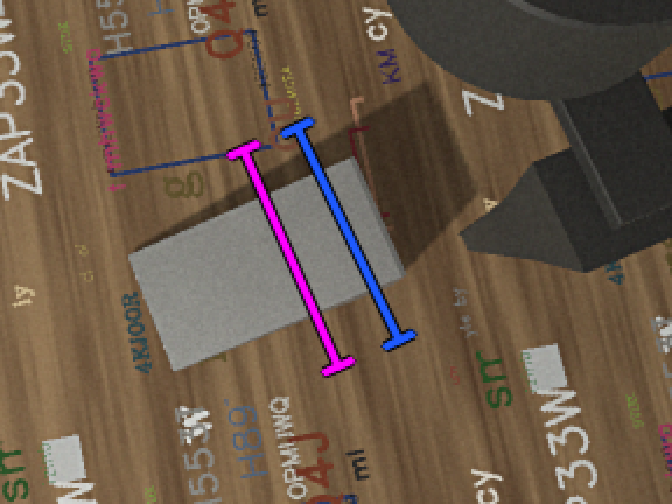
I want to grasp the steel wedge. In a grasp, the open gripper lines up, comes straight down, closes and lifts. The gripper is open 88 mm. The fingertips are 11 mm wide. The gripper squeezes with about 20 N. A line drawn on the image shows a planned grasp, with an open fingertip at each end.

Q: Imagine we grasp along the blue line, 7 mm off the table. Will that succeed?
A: Yes
